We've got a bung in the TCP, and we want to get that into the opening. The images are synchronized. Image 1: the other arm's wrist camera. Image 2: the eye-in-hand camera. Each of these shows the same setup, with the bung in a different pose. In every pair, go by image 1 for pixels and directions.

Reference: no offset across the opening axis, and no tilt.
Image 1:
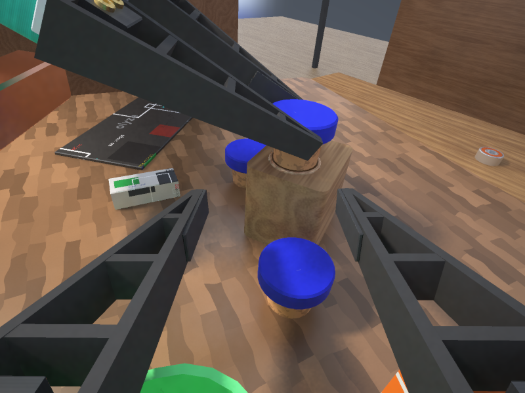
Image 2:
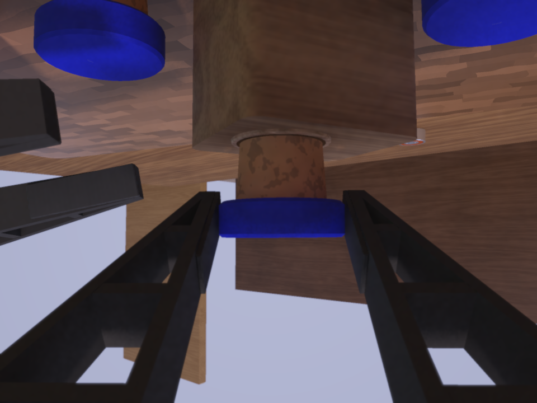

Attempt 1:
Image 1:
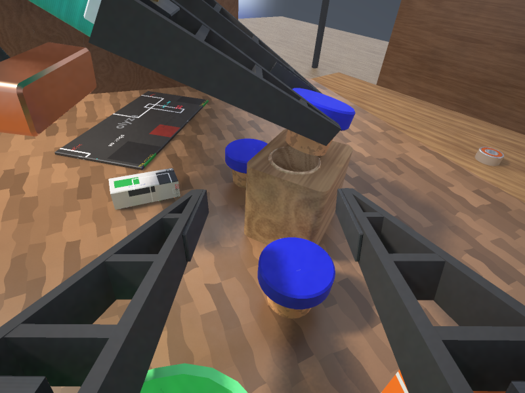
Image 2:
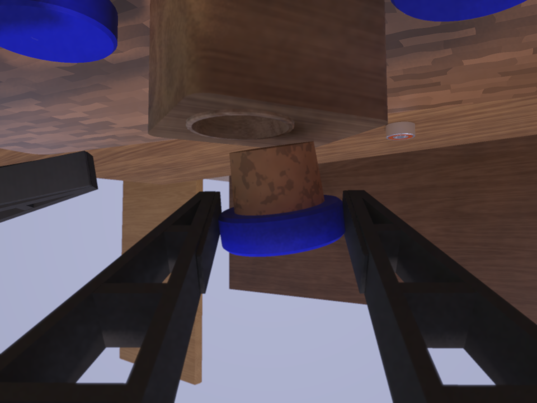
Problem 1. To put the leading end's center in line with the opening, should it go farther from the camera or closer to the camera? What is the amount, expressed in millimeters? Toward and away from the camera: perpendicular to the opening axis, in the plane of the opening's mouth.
closer, 9.8 mm
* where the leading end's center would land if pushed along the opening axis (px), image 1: (304, 151)

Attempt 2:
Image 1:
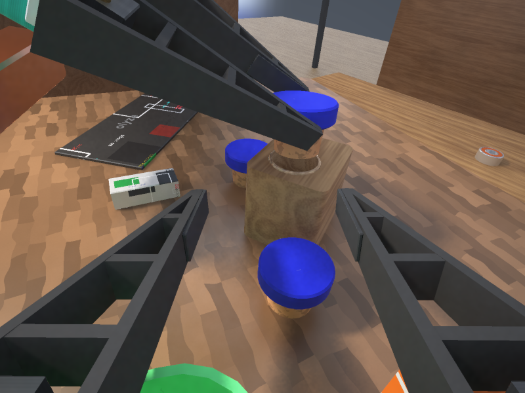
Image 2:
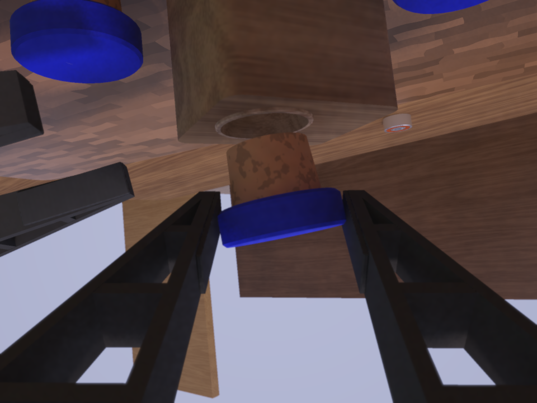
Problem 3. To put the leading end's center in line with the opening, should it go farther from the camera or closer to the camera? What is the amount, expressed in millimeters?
0.0 mm
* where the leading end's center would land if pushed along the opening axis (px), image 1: (294, 158)

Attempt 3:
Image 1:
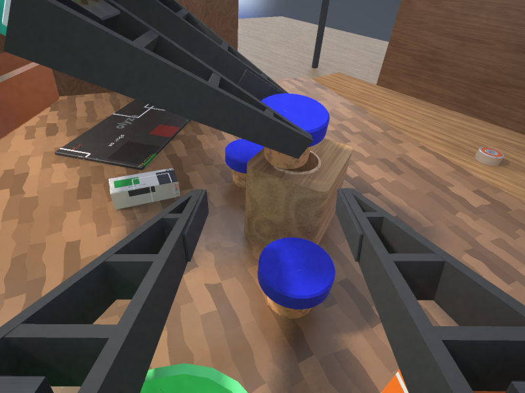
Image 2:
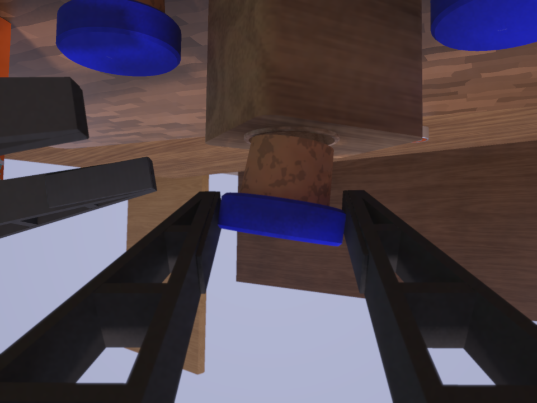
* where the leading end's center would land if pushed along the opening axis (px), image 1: (285, 158)

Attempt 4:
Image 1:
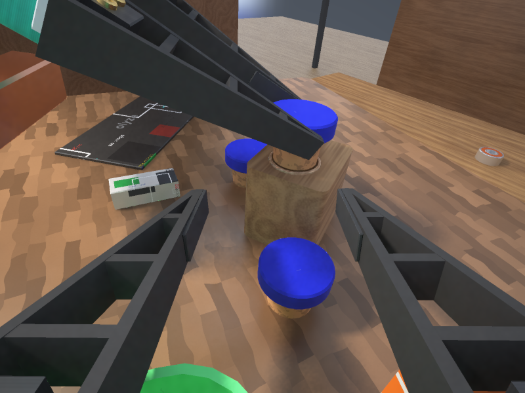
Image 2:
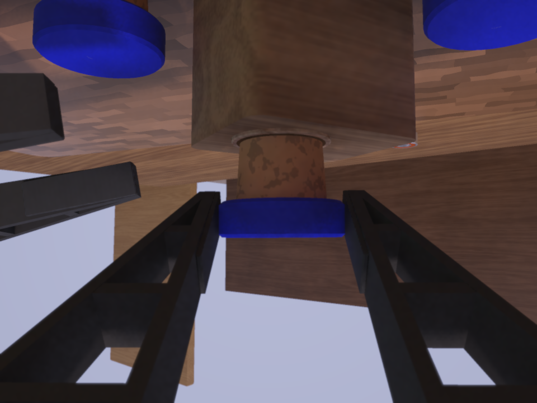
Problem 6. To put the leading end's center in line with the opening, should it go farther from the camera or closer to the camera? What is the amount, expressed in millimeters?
0.0 mm
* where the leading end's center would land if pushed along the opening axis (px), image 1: (294, 158)
